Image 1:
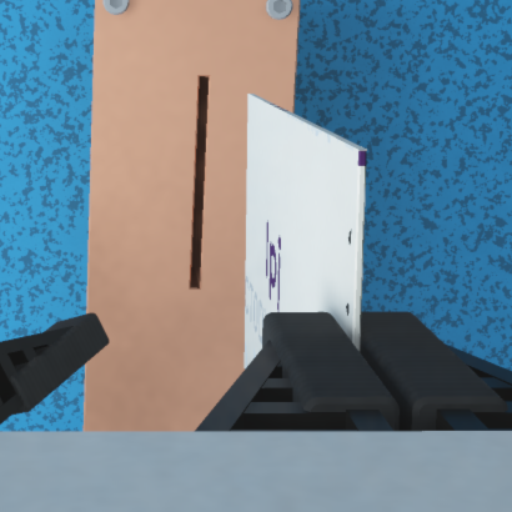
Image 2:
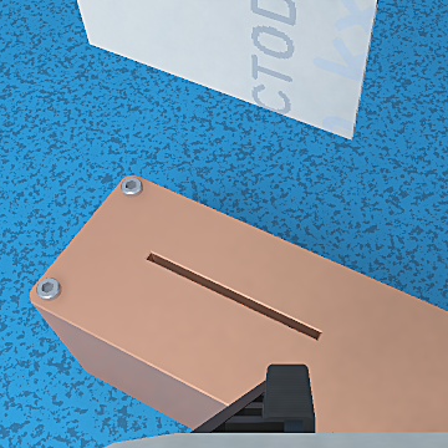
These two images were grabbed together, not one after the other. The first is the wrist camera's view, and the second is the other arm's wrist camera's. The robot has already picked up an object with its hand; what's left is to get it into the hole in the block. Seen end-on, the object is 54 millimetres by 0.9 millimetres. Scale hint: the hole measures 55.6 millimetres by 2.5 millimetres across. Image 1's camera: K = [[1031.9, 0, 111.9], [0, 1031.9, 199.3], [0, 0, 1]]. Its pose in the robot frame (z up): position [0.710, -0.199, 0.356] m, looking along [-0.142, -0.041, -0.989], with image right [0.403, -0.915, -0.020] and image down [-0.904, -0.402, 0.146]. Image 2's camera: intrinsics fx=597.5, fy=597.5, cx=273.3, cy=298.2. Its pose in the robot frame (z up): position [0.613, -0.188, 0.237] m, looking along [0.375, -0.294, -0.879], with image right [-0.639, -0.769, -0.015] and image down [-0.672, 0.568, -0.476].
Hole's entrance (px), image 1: (199, 184)
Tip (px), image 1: (248, 233)
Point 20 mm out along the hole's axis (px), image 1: (205, 194)
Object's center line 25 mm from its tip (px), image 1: (268, 263)
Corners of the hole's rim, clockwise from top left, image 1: (199, 76), (209, 76), (199, 288), (190, 288)
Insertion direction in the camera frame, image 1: [0.02, -0.15, 0.99]
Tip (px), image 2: (215, 88)
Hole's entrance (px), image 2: (230, 293)
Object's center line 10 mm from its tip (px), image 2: (211, 41)
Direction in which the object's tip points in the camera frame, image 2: [-0.02, 0.49, 0.87]
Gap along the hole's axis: 0.0697 m
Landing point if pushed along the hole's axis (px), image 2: (240, 280)
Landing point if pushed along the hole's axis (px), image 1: (218, 185)
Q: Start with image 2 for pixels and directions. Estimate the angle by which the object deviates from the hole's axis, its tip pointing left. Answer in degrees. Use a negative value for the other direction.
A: +2
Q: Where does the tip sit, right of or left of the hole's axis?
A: Right
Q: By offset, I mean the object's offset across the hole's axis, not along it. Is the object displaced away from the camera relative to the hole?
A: Yes
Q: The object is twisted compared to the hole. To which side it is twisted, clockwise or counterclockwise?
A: Counterclockwise
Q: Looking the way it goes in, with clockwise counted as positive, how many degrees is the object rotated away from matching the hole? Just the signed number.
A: -2
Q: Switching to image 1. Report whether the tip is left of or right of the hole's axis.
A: Right
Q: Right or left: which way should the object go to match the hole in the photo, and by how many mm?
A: Left, 4.9 mm
